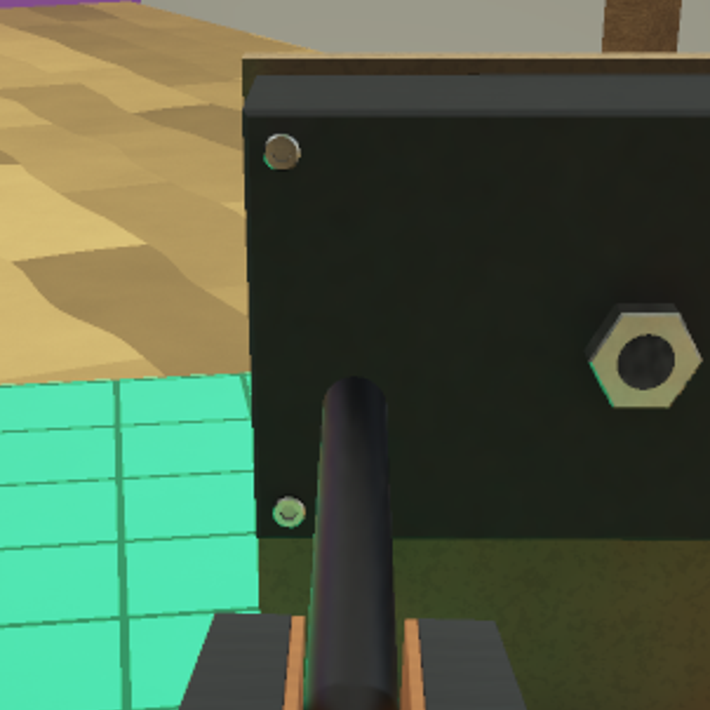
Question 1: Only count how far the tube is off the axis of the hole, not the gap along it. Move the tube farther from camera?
Yes
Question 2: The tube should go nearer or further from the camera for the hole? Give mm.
Further, 14.4 mm.
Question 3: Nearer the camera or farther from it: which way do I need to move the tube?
Farther from it.
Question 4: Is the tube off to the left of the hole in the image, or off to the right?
It's off to the left.
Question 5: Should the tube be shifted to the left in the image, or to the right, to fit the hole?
It should be shifted to the right.
